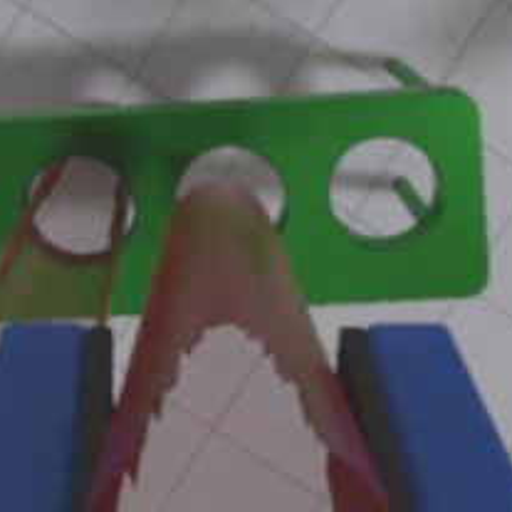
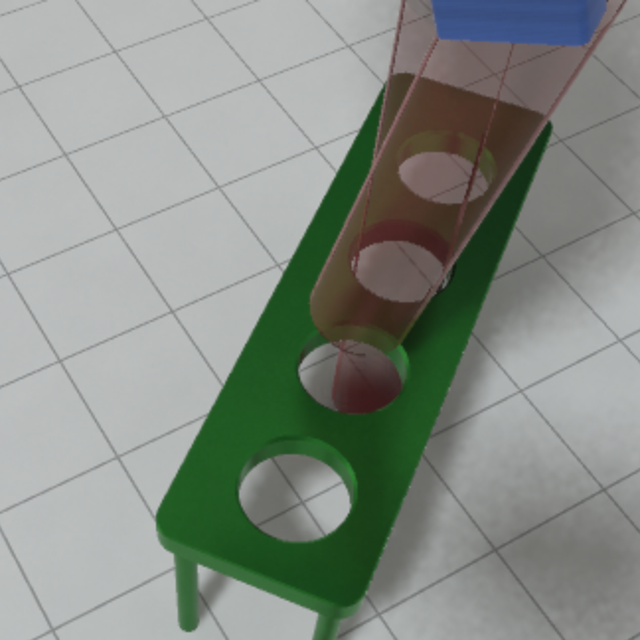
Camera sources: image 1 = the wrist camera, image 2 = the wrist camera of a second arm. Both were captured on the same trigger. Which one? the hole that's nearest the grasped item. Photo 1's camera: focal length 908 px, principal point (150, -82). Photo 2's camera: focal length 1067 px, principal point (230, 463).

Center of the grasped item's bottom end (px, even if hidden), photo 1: (220, 235)
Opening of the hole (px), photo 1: (231, 202)
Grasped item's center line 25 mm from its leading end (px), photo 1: (221, 262)
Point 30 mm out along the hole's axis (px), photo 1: (238, 262)
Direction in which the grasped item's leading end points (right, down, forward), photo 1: [0.06, 0.17, 0.98]
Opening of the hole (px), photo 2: (352, 366)
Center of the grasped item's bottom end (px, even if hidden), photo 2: (357, 314)
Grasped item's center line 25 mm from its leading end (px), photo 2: (400, 239)
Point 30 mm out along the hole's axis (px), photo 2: (371, 274)
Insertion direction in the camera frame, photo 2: [-0.02, 0.50, 0.87]
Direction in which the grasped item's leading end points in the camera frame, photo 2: [-0.20, 0.42, 0.88]
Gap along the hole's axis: 13 mm
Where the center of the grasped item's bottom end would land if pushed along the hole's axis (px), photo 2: (350, 353)
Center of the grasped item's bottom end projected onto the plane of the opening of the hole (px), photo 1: (217, 211)
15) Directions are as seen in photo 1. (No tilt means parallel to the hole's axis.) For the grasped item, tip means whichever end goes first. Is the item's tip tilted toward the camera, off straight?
No.
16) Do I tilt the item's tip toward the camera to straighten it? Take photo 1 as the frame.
Yes.
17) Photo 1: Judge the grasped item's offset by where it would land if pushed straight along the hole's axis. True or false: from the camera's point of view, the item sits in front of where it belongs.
False
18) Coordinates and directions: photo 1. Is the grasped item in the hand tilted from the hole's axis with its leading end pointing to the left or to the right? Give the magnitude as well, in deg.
0°
